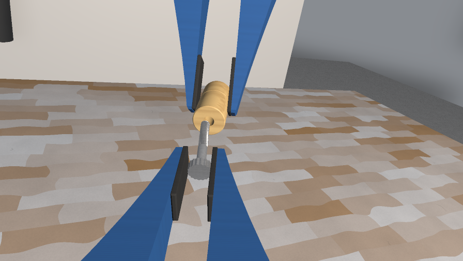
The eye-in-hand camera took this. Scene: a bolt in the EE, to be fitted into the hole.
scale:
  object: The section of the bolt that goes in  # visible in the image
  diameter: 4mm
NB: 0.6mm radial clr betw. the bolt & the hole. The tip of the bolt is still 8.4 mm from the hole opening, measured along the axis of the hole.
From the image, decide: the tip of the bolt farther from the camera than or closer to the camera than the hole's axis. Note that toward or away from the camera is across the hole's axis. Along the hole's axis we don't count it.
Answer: closer
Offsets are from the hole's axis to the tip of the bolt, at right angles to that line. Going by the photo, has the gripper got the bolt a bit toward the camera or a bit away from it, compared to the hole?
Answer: A bit toward the camera, 3.3 mm.
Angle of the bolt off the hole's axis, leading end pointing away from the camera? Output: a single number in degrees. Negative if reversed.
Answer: -11
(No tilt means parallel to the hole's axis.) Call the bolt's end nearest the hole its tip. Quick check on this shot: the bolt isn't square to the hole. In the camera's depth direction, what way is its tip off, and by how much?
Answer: Toward the camera, 11°
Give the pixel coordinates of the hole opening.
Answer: (208, 121)
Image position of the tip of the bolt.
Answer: (205, 123)
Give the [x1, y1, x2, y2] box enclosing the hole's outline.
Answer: [203, 116, 214, 125]
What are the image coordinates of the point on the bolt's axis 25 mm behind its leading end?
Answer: (200, 167)
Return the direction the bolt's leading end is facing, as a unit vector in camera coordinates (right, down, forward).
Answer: [0.02, -0.69, 0.72]
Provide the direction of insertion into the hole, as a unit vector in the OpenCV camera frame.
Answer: [0.10, -0.51, 0.85]
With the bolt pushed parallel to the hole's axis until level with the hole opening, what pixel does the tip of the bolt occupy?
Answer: (208, 114)
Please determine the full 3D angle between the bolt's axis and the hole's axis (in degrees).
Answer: 13 deg
